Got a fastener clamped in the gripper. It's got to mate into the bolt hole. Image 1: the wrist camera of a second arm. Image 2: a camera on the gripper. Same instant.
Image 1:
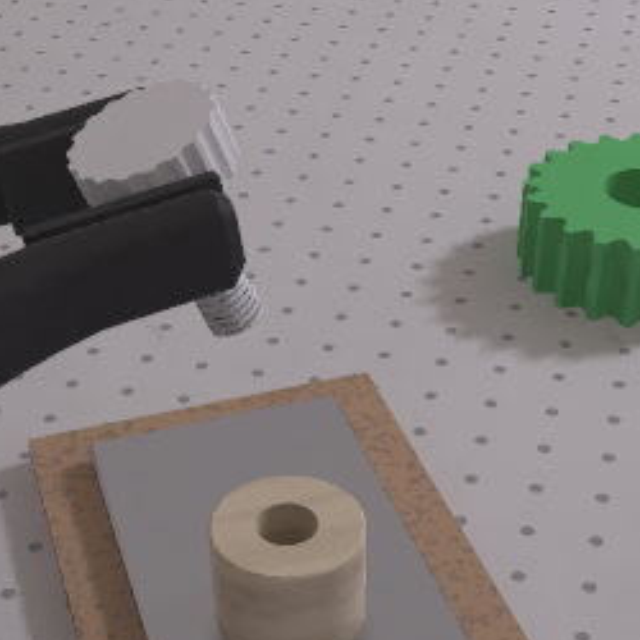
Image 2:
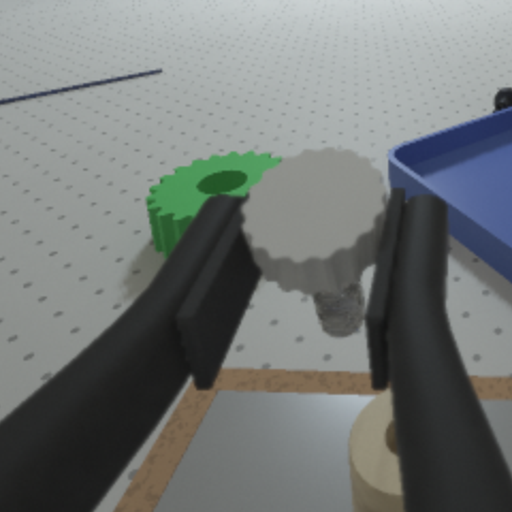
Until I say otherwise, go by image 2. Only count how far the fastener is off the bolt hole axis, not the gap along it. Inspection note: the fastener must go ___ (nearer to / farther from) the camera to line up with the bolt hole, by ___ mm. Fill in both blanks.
Farther from, 1 mm
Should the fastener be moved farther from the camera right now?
Yes
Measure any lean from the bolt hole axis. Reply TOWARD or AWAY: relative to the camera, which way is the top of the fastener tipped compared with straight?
TOWARD
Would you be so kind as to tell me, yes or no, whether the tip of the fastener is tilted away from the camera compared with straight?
Yes
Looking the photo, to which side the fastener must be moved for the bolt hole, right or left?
Right
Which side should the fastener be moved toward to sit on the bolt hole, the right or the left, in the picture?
right
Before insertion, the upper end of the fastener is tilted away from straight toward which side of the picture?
Left
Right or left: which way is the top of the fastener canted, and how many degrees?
Left, 4 degrees
